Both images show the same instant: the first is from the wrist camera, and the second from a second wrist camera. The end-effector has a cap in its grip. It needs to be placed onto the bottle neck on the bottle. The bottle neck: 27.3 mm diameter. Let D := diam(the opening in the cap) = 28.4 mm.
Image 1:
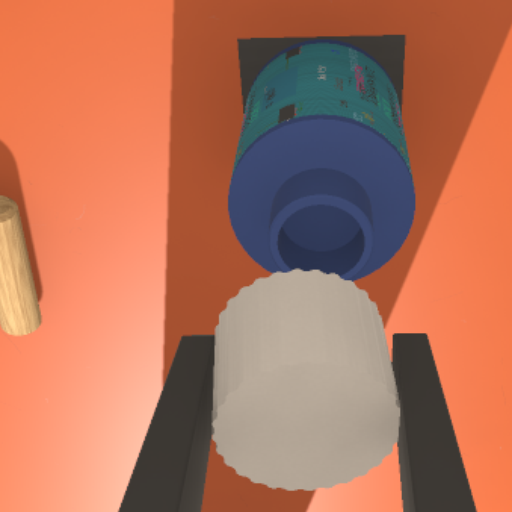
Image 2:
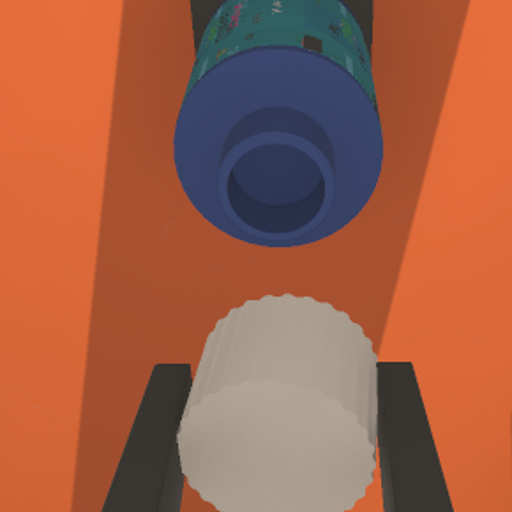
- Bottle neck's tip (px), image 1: (321, 243)
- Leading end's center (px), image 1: (299, 337)
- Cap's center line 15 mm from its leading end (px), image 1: (304, 391)
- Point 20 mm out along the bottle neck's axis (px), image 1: (320, 288)
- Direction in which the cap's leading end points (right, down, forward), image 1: [-0.07, -0.67, 0.74]
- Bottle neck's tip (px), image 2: (276, 190)
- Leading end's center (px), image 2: (290, 369)
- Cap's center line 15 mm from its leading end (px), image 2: (281, 421)
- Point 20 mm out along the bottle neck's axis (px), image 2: (273, 234)
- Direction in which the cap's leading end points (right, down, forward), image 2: [0.11, -0.61, 0.79]
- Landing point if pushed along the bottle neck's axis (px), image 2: (293, 231)
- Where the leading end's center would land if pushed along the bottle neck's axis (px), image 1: (305, 206)
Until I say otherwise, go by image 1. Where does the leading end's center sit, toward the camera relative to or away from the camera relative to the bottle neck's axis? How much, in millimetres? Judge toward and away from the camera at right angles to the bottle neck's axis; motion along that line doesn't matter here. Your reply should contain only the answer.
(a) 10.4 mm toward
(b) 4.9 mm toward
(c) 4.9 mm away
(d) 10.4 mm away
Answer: a
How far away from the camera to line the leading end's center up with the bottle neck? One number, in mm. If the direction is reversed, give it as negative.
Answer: 10.4
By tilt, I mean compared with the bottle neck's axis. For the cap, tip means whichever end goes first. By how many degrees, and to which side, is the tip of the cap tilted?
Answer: 5° to the left
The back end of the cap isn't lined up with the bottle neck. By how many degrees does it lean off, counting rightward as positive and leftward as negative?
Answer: +5°
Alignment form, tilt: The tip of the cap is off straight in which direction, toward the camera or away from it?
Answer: The tip is off straight by 2° toward the camera.
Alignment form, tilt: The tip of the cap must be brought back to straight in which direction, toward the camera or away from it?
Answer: The tip must be brought back 2° away from the camera.
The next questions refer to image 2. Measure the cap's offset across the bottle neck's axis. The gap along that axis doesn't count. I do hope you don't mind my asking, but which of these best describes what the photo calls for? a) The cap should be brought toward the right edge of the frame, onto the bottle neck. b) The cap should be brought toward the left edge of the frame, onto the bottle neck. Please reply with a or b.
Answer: b
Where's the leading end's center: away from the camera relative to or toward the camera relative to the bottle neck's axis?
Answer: Away
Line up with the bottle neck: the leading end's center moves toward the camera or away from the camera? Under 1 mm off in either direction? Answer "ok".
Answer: Toward
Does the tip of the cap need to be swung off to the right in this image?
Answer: No.
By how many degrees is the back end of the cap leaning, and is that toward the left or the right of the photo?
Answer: 5°, toward the left.
